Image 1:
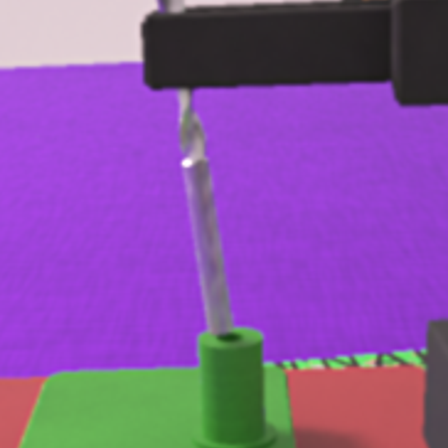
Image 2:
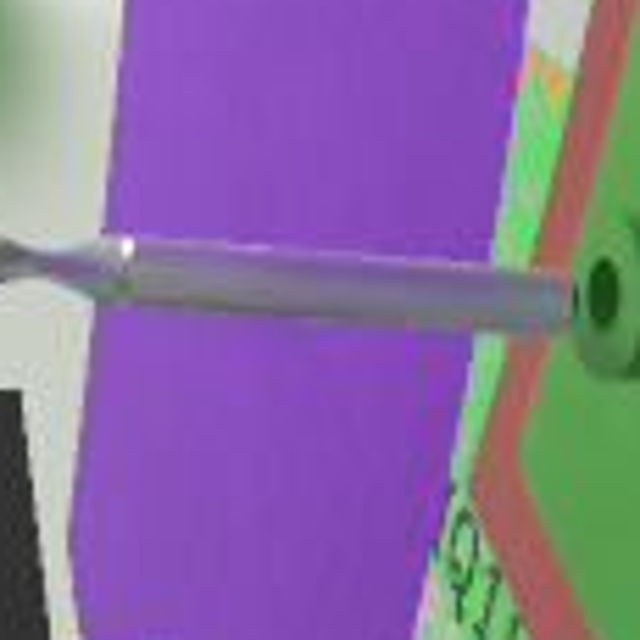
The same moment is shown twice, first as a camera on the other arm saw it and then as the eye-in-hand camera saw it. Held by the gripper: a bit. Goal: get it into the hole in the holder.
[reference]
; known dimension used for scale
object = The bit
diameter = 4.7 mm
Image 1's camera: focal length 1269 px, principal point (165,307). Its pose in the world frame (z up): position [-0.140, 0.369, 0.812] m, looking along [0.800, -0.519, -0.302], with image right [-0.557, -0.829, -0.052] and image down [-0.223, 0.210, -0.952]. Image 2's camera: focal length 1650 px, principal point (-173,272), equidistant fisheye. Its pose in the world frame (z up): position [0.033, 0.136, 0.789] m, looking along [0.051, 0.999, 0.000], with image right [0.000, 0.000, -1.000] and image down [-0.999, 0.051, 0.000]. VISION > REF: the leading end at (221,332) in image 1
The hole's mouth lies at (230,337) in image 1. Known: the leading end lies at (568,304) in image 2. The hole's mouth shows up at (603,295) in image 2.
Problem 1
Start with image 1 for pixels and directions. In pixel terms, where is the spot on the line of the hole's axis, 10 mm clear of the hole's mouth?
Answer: (228,284)
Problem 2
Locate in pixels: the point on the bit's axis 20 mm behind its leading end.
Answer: (205,225)
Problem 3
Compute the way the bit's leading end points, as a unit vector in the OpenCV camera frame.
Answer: [0.16, 0.95, 0.28]
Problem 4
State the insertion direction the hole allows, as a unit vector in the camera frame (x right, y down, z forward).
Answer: [0.05, 0.95, 0.30]
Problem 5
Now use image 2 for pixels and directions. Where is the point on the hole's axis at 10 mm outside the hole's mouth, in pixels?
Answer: (472,295)
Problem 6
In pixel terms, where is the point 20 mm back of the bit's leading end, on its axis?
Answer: (292,283)
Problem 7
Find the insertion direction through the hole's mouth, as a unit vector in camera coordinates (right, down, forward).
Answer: [1.00, 0.00, 0.00]
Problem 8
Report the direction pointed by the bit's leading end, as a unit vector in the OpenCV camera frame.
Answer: [0.99, 0.08, -0.08]
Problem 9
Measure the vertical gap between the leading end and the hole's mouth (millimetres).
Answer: 1.6
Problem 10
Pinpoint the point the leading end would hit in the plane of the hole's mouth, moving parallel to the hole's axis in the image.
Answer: (588,304)
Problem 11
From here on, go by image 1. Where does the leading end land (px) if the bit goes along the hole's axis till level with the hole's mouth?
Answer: (221,341)
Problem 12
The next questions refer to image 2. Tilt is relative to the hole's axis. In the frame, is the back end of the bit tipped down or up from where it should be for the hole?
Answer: up
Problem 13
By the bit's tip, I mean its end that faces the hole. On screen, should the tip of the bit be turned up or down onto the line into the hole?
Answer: up
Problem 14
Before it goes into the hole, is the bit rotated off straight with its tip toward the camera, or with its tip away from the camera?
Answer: It's rotated with its tip toward the camera.
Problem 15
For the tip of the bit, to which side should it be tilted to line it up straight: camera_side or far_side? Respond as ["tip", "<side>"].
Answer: ["tip", "far_side"]
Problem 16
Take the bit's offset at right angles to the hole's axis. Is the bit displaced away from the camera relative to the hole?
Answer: Yes
